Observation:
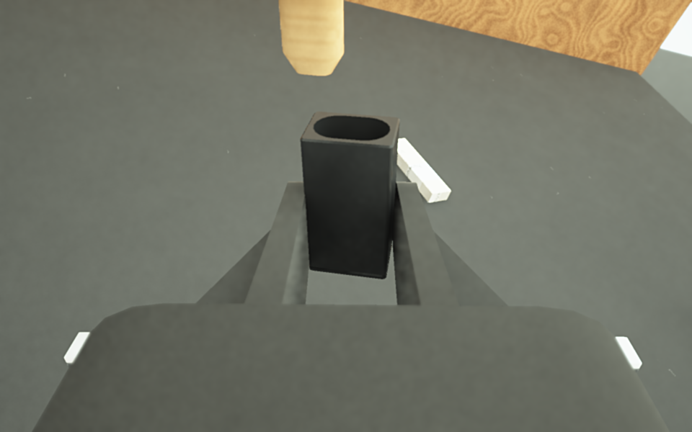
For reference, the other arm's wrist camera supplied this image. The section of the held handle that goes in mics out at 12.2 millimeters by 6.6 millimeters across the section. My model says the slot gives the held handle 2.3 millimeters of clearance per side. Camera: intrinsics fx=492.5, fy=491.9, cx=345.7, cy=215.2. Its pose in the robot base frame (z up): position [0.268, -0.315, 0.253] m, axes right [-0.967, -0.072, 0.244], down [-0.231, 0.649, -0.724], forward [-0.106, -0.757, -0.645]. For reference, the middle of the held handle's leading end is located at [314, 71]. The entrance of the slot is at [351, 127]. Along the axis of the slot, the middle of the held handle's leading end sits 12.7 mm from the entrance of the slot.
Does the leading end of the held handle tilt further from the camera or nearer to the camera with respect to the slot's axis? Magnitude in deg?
0 degrees
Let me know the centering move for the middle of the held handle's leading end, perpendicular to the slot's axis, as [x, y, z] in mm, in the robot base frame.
[-7.3, -0.8, 1.9]
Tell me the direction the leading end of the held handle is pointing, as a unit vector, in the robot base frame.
[-0.26, 0.07, -0.96]
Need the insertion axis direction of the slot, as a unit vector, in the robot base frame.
[-0.26, 0.07, -0.96]
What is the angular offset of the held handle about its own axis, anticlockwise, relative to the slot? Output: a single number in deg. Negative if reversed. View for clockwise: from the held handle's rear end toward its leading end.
-3
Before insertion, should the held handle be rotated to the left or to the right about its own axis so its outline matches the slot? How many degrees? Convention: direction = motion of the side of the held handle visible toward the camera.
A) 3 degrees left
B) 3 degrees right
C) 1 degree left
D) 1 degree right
B
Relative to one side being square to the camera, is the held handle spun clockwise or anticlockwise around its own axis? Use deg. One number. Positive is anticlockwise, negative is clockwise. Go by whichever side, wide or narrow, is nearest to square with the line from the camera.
-18
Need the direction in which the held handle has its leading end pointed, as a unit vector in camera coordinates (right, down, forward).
[0.01, 0.80, 0.60]
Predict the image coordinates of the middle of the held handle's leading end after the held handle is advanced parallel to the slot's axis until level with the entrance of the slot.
[316, 128]
